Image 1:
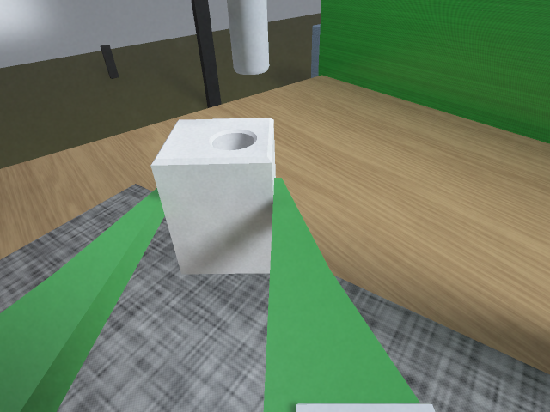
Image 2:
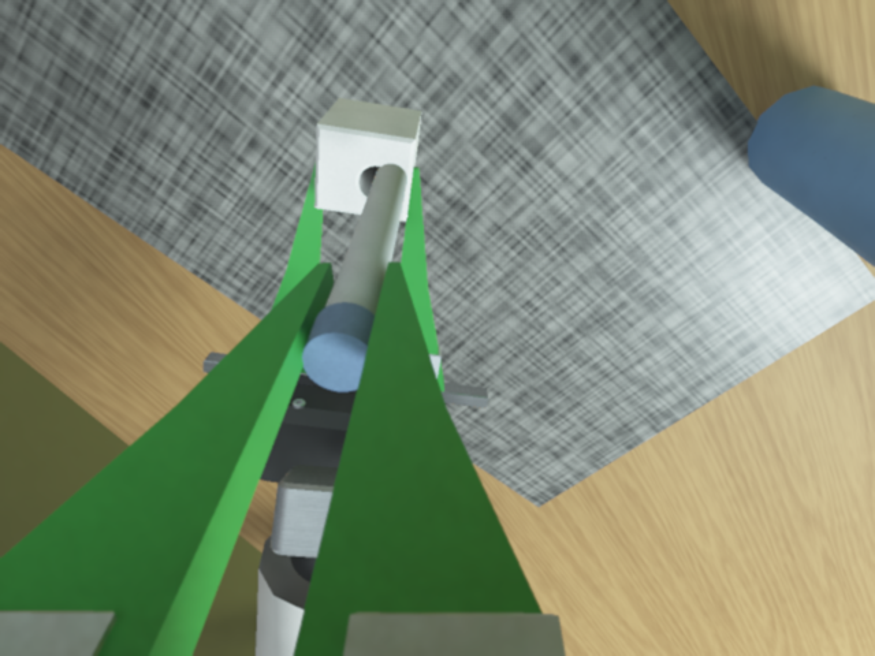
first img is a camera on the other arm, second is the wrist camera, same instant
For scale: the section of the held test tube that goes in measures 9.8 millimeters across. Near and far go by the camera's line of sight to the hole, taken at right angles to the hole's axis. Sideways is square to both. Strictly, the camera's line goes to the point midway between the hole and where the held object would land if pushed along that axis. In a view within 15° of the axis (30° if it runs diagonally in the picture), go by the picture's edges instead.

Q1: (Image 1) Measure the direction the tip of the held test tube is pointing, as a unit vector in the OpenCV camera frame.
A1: [0.03, 0.80, 0.60]
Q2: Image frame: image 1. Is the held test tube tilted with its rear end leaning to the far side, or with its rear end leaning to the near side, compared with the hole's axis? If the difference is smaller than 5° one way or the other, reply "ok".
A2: ok
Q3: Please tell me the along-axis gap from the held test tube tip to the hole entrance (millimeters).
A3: 16.5 mm
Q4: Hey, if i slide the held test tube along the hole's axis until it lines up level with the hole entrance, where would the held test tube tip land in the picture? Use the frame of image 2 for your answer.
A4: (396, 162)
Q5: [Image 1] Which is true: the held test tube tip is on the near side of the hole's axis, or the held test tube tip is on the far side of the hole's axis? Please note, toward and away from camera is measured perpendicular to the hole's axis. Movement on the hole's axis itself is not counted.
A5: Far side
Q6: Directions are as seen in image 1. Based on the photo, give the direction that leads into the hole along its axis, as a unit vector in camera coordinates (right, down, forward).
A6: [0.03, 0.80, 0.60]
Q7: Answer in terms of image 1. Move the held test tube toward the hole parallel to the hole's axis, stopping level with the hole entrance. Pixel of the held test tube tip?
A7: (255, 126)
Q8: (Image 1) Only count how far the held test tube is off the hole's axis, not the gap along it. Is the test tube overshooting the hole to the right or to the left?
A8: right
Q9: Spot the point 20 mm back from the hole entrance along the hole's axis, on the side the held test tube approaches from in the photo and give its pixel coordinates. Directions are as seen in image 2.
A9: (368, 206)
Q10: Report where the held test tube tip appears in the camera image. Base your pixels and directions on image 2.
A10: (391, 178)
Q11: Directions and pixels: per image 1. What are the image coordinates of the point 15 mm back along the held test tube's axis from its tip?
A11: (247, 7)
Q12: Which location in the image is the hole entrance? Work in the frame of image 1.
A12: (233, 139)
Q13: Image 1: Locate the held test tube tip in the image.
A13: (251, 70)
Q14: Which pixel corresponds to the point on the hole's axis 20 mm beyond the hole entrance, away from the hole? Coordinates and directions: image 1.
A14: (224, 65)
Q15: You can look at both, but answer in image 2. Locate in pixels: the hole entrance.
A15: (376, 184)
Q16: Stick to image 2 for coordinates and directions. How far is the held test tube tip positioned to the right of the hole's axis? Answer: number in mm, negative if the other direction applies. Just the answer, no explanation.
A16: 4.1
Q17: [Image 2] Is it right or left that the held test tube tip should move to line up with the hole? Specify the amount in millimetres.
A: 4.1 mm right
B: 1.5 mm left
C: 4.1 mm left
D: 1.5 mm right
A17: C
